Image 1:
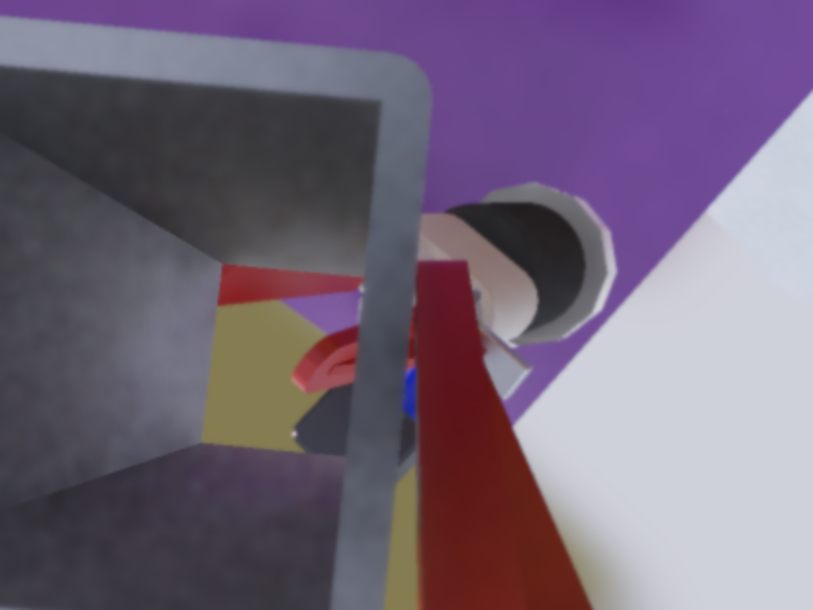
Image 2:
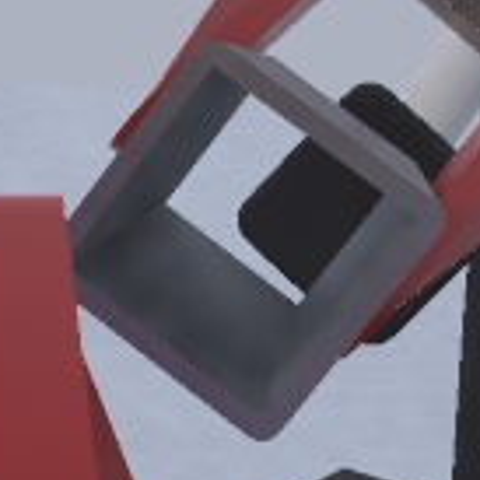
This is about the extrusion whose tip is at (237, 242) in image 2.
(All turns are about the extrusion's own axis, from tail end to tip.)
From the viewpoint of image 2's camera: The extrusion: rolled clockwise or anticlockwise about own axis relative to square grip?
anticlockwise
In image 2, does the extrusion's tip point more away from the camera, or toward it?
toward
